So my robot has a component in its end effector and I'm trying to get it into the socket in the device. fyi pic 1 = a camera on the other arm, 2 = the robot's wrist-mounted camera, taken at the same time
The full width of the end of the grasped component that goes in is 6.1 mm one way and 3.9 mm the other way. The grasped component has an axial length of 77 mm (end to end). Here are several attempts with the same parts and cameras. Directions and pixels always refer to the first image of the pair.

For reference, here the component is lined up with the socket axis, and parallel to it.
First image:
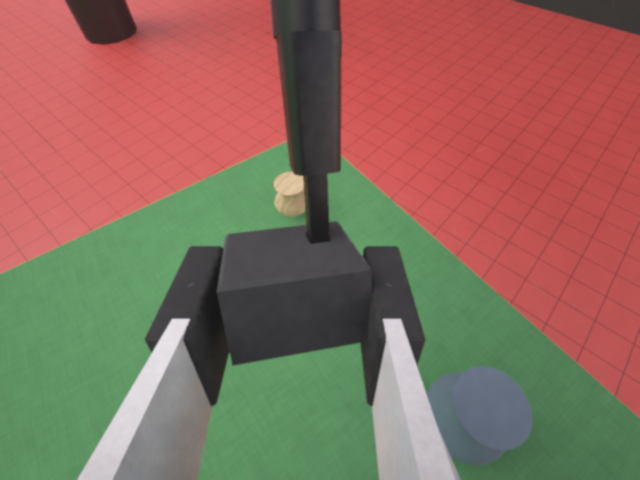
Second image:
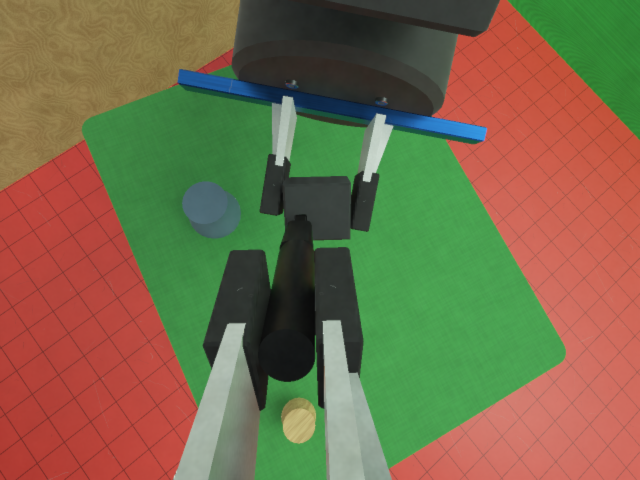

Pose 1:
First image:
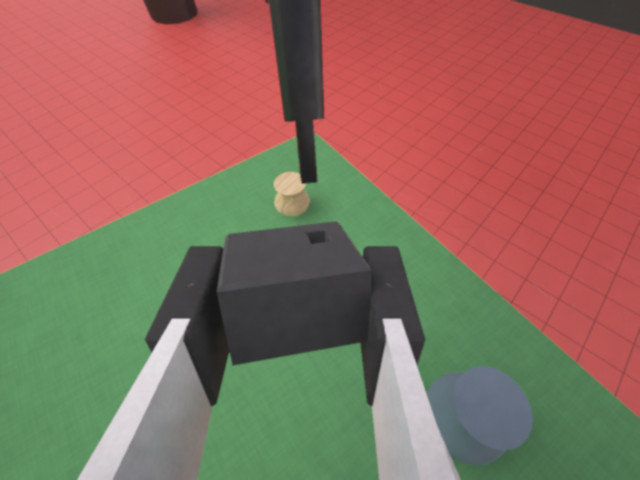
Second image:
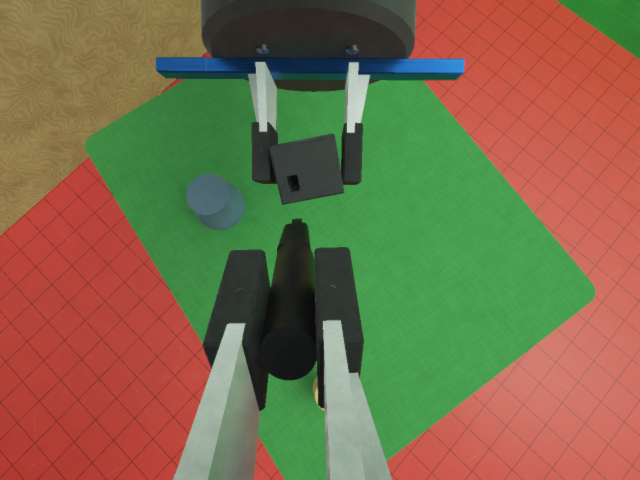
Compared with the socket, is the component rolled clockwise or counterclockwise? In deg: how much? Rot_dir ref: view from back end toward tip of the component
clockwise, 5.5 degrees

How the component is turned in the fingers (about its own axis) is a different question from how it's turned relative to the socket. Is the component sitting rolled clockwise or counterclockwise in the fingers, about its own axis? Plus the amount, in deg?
counterclockwise, 4.1 degrees

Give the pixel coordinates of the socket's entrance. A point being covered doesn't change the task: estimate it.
(318, 235)

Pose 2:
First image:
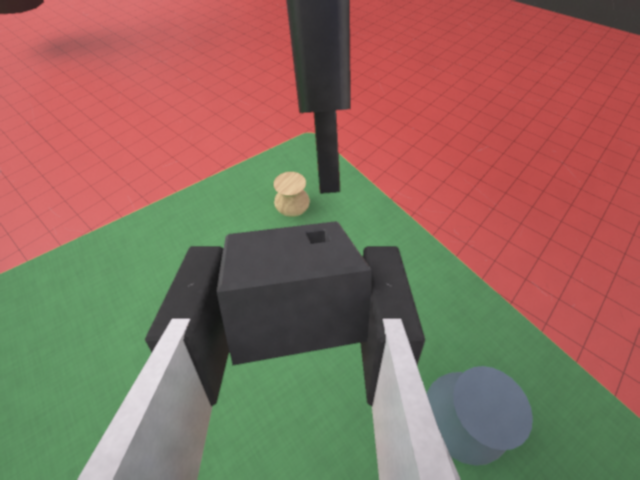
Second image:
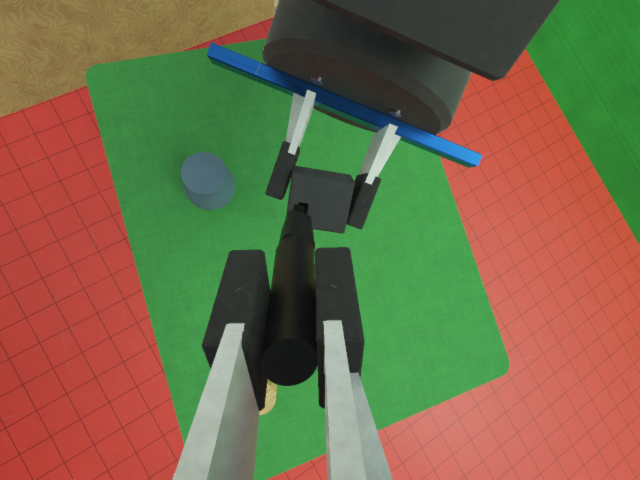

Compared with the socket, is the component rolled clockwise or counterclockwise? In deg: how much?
clockwise, 10.1 degrees

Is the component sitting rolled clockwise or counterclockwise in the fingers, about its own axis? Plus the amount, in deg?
clockwise, 20.8 degrees

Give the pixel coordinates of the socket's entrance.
(318, 235)

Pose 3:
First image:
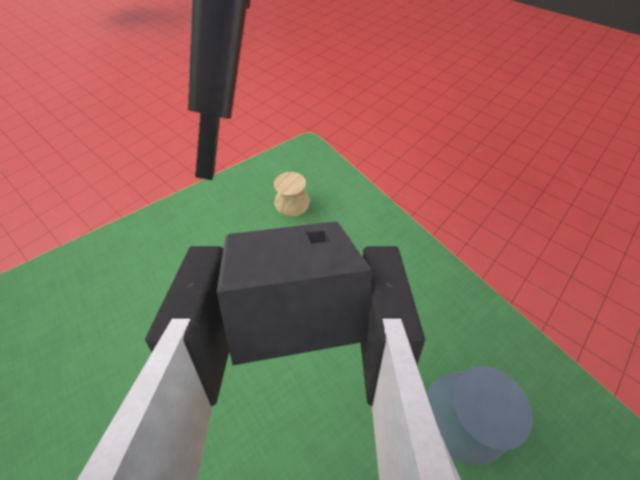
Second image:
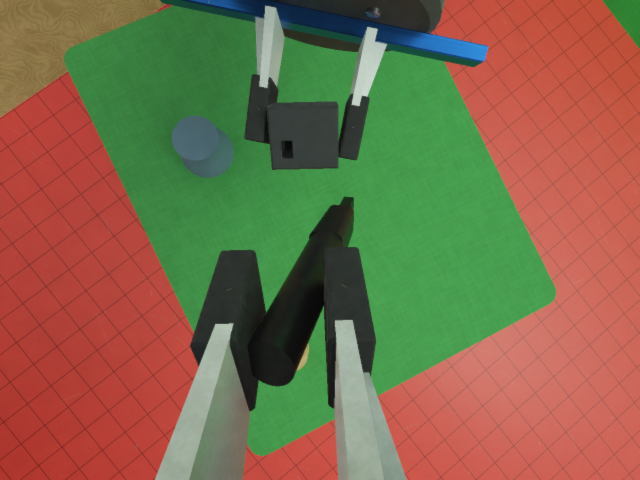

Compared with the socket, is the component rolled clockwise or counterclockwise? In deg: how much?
0.0 degrees

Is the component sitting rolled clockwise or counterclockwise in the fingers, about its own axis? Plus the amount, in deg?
counterclockwise, 0.1 degrees

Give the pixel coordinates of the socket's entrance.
(318, 235)

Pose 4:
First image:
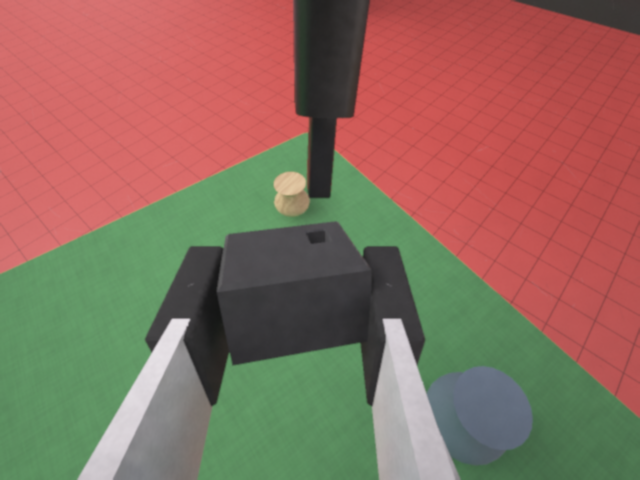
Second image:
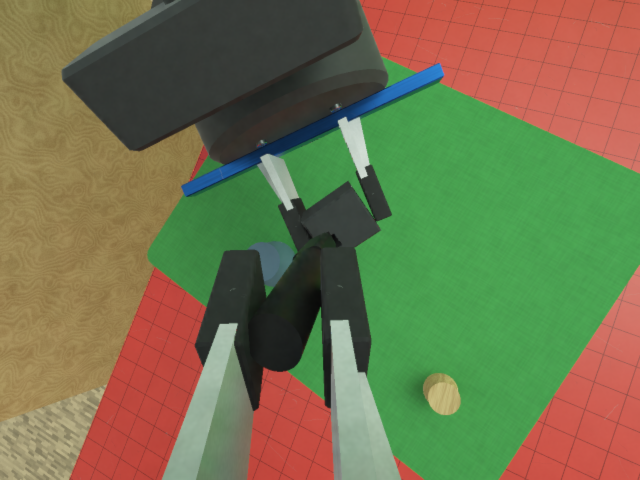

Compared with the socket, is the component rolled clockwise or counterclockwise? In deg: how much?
clockwise, 6.2 degrees

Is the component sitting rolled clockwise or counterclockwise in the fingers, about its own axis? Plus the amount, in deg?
counterclockwise, 27.4 degrees

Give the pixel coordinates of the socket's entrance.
(318, 235)

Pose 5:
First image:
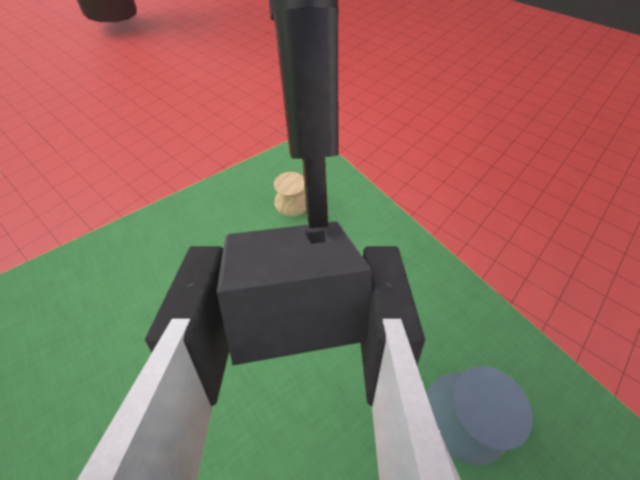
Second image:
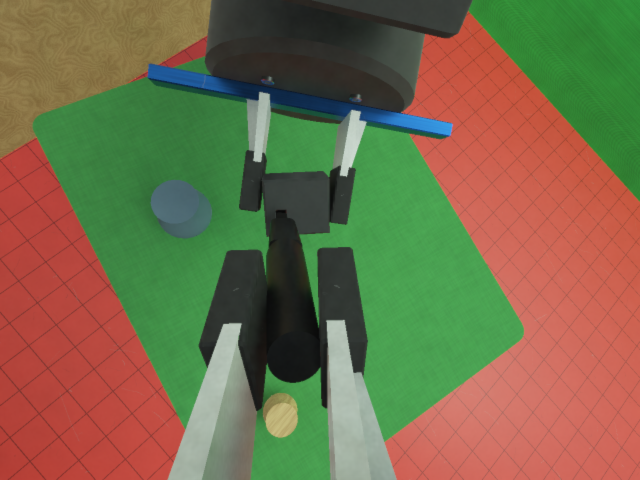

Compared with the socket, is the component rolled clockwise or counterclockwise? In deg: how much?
clockwise, 3.6 degrees

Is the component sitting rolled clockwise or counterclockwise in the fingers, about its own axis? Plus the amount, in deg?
clockwise, 3.7 degrees

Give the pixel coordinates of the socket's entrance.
(318, 235)
